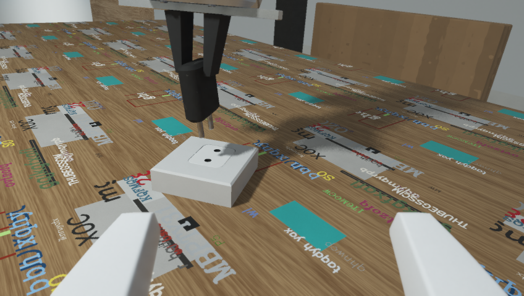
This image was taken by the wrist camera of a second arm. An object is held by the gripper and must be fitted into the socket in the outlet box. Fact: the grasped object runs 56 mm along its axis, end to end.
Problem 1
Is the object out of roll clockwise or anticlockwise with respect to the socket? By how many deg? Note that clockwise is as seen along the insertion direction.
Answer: anticlockwise, 1°
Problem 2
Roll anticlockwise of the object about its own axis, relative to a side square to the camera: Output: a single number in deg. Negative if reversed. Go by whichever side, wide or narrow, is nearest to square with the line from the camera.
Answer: -26
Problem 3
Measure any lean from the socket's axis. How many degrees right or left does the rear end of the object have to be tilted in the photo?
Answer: 7° right.
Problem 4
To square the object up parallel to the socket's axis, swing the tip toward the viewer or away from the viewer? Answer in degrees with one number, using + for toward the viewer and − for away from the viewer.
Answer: -4
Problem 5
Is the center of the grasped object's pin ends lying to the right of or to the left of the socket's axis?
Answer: left
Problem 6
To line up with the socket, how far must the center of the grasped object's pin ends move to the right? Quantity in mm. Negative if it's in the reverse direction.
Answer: 4.5
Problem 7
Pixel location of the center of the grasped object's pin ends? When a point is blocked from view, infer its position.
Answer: (206, 133)
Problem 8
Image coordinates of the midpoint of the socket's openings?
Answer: (212, 155)
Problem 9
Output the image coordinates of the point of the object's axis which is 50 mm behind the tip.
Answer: (197, 70)
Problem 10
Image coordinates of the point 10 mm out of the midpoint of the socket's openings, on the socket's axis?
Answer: (212, 144)
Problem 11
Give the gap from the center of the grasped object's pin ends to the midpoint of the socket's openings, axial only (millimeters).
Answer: 19.7 mm
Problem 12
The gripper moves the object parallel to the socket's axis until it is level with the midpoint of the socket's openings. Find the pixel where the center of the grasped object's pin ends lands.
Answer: (207, 155)
